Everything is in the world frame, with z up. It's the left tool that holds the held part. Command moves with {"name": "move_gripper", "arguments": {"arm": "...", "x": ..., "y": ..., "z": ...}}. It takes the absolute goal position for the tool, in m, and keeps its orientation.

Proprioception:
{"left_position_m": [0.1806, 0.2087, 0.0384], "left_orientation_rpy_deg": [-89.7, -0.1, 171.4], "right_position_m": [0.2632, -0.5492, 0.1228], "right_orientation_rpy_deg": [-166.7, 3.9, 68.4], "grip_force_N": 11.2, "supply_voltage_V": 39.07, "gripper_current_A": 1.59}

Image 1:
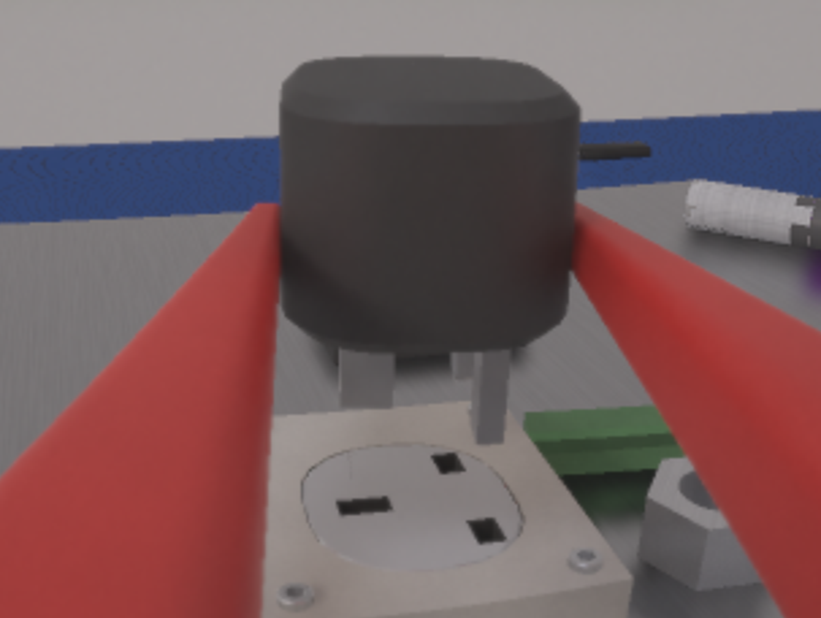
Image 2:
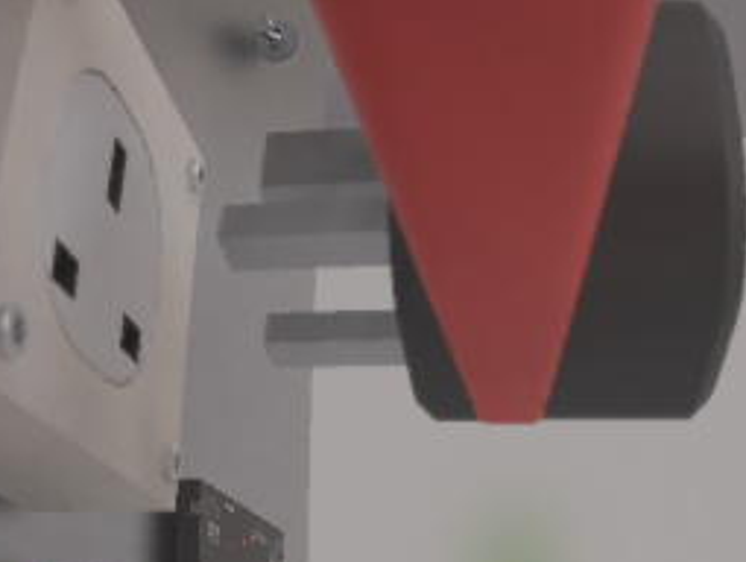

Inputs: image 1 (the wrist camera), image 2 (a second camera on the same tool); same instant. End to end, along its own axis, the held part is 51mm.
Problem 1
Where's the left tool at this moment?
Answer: [0.1806, 0.2087, 0.0384]

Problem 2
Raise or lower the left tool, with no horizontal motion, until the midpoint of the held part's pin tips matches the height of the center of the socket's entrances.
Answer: {"name": "move_gripper", "arguments": {"arm": "left", "x": 0.1806, "y": 0.2087, "z": 0.0206}}
